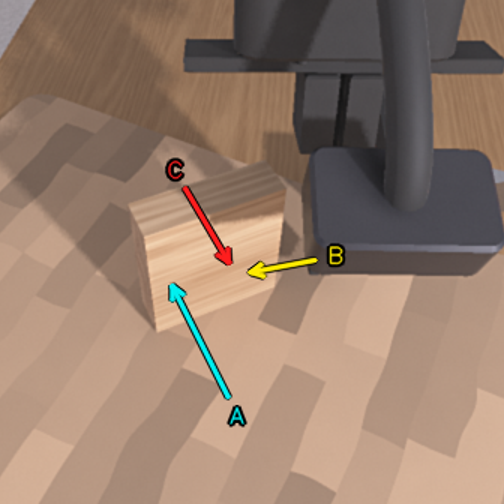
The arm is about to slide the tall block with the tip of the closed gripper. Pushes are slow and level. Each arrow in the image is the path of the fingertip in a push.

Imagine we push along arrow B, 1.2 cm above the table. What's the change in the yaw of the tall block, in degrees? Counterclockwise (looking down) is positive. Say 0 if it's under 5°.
0
